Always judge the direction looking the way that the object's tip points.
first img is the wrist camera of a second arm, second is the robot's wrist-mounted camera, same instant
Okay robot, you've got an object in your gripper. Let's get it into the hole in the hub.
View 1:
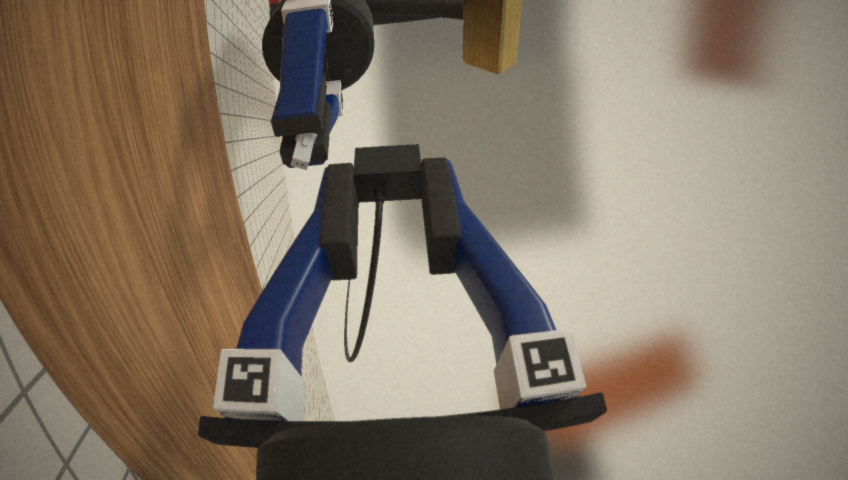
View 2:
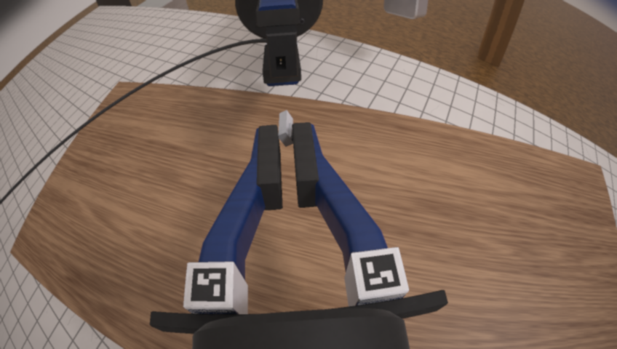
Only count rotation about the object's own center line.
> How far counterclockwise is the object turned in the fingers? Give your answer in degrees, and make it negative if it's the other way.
26
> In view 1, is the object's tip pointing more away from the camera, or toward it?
Toward
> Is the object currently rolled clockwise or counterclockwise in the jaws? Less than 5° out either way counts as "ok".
Counterclockwise
